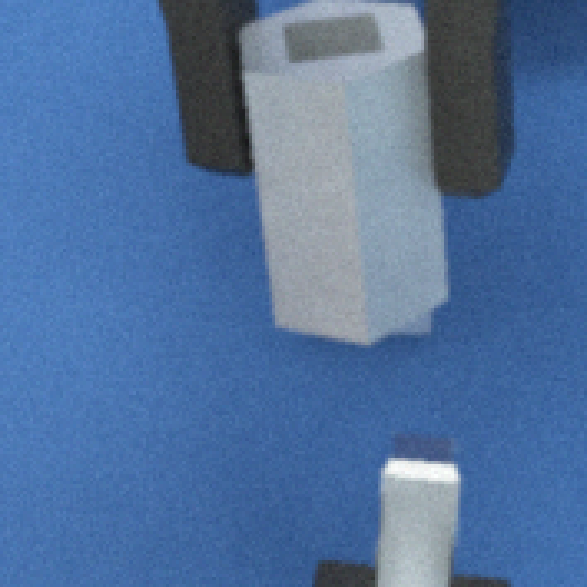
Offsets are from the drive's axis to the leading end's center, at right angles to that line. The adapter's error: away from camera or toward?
Toward the camera.

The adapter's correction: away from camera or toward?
Away from the camera.

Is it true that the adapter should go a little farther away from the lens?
Yes

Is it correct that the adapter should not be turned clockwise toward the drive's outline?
No

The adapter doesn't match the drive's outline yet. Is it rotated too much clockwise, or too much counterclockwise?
It's rotated too much counterclockwise.

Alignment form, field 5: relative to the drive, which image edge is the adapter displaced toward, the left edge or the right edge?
Left edge

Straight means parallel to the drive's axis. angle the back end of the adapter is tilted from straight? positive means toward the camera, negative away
+18°

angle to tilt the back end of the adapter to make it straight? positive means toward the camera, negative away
-18°

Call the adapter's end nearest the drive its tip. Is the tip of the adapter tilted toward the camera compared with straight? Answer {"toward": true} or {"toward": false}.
{"toward": false}

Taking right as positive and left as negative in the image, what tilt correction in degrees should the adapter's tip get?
-8°
